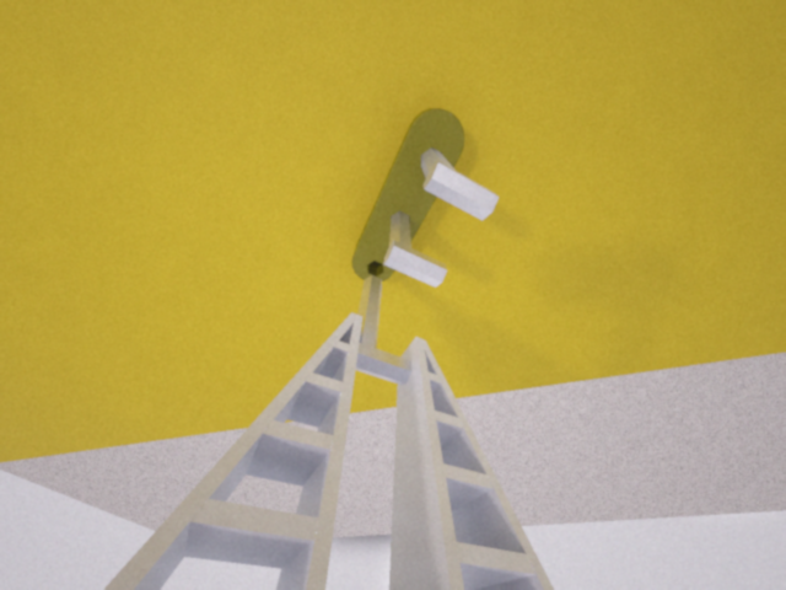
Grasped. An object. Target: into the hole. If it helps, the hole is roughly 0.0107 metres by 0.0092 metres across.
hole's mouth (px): [375, 268]
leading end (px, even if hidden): [373, 282]
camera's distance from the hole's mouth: 15.2 cm
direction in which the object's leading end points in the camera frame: [0.02, -0.57, 0.82]
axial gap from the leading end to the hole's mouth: 14 mm
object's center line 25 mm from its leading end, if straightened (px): [368, 313]
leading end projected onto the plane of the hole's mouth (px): [375, 269]
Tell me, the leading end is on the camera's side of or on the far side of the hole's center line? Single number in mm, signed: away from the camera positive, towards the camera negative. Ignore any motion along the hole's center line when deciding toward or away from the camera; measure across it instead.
0
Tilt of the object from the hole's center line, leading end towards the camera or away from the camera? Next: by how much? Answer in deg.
0.4 degrees away
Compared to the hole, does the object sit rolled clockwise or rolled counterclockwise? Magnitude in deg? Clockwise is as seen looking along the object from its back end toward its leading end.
0.0 degrees
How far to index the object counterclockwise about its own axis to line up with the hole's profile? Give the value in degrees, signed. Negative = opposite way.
0.0
